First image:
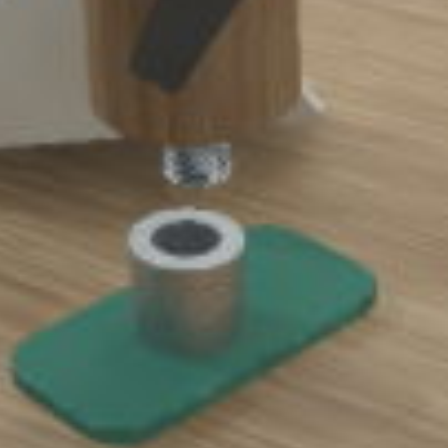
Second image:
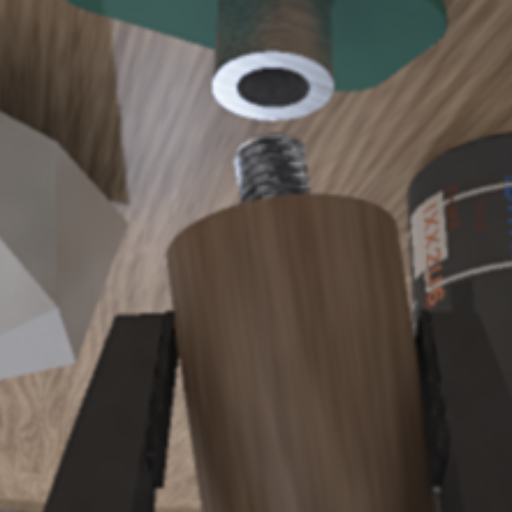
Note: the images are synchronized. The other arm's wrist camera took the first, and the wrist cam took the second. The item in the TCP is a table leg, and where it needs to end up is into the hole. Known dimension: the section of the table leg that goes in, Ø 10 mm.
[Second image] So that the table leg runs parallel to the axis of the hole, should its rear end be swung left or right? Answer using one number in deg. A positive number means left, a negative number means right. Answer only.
7.5

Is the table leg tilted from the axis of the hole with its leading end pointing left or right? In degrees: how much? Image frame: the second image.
7.5 degrees left

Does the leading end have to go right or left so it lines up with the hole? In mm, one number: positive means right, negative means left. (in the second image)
0

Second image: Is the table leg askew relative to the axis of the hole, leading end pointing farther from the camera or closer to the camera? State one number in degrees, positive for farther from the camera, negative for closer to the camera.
-0.3
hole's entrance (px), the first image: (186, 238)
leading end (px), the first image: (199, 171)
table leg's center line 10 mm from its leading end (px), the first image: (195, 115)
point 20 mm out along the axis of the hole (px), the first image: (185, 121)
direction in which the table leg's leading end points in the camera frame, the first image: [0.09, 0.77, 0.63]
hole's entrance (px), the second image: (273, 88)
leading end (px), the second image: (268, 149)
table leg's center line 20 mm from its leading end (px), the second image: (287, 281)
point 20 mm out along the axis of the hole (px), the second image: (271, 207)
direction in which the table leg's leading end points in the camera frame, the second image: [-0.14, -0.97, 0.22]
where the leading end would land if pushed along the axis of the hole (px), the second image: (270, 80)
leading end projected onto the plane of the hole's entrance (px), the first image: (199, 238)

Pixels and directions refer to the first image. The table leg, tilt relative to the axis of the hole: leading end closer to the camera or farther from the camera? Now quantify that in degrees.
7.1 degrees farther

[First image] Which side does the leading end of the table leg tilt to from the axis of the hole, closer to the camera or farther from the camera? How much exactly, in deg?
7.1 degrees farther

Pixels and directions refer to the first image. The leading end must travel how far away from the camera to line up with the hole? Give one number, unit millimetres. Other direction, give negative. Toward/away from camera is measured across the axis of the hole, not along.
0
